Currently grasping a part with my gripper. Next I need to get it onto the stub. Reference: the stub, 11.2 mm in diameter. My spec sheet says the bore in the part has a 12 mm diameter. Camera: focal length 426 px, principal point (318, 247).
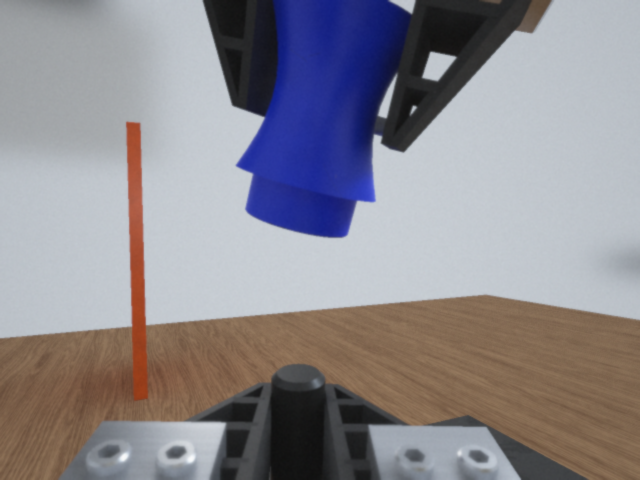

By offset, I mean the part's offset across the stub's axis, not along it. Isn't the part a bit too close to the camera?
No

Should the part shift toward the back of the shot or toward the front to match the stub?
Toward the front

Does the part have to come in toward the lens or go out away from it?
in

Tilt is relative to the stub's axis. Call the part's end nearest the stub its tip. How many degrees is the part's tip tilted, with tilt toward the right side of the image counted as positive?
-13°

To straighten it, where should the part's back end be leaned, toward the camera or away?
It should be leaned away from the camera.

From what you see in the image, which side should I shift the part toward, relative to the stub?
The right

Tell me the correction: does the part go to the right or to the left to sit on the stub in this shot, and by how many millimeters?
To the right, 0.9 millimeters

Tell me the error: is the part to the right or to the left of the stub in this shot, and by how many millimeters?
To the left, 0.9 millimeters
